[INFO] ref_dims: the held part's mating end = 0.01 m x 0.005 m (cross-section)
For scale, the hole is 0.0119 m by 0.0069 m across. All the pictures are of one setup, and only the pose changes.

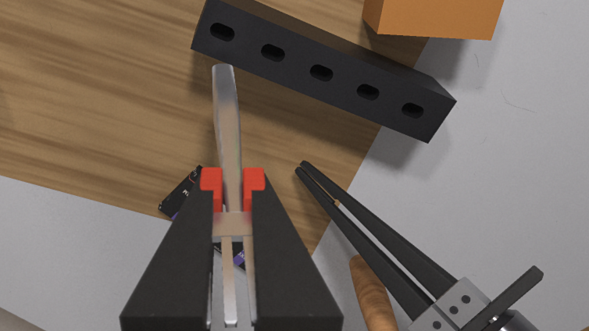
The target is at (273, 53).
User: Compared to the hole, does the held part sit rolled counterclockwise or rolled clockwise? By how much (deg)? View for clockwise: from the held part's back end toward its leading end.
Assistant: Counterclockwise, 22°
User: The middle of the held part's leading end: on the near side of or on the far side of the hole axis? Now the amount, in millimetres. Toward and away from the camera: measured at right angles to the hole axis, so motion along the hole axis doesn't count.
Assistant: Far side, 1.8 mm
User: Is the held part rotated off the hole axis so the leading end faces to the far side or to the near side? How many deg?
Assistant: Near side, 1°
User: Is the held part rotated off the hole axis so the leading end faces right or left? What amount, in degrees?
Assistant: Left, 3°
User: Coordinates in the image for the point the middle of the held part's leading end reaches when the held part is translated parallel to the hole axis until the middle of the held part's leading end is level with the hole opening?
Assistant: (222, 61)

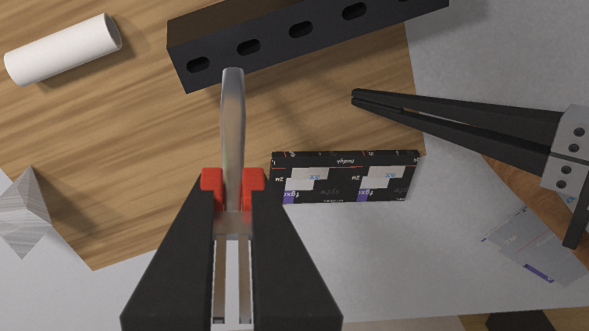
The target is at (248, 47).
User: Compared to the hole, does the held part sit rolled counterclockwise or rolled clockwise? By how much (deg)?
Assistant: Clockwise, 18°
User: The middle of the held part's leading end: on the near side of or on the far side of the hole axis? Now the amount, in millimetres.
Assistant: Far side, 3.7 mm
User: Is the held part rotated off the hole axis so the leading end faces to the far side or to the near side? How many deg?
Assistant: Far side, 9°
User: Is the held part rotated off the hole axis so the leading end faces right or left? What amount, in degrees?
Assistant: Right, 3°
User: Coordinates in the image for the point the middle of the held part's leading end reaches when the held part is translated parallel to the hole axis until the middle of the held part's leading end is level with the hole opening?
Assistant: (231, 59)

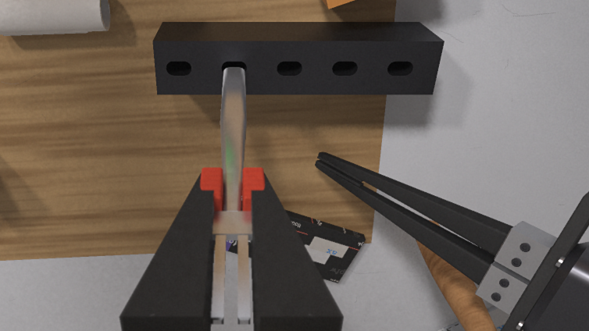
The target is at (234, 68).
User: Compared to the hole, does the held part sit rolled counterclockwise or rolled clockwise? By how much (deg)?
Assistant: 0°
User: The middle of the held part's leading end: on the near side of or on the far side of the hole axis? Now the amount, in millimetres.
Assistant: Far side, 0.6 mm
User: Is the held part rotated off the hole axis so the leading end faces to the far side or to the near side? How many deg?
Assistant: 0°
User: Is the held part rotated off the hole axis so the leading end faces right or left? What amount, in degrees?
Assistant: 0°
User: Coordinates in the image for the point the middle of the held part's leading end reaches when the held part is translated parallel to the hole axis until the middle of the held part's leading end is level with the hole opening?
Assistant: (234, 69)

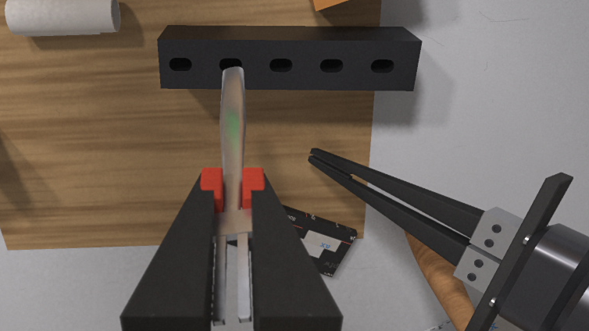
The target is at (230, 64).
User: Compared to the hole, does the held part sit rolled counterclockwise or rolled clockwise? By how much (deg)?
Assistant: Counterclockwise, 10°
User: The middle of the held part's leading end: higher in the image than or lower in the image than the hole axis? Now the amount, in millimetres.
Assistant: Higher, 4.2 mm
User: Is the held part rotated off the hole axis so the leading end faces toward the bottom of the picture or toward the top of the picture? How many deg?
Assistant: Up, 3°
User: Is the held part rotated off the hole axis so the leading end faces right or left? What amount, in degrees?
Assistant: Left, 2°
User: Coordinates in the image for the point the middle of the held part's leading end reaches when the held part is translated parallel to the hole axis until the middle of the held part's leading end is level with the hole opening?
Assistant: (234, 56)

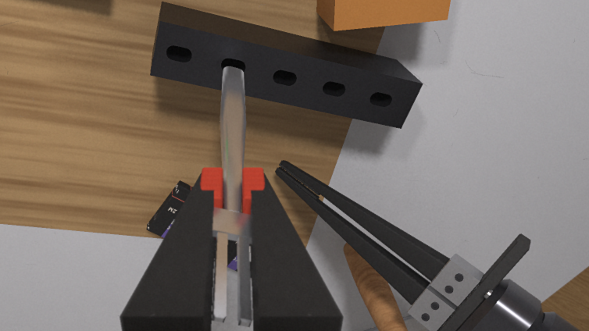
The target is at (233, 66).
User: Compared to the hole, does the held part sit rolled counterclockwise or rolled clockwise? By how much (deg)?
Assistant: Counterclockwise, 1°
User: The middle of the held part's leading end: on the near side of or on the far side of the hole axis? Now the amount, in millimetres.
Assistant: Far side, 0.8 mm
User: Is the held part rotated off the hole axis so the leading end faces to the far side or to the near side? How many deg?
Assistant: Far side, 3°
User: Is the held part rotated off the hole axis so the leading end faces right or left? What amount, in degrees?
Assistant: Right, 5°
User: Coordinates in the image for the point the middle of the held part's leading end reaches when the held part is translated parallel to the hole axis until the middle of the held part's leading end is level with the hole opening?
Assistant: (232, 68)
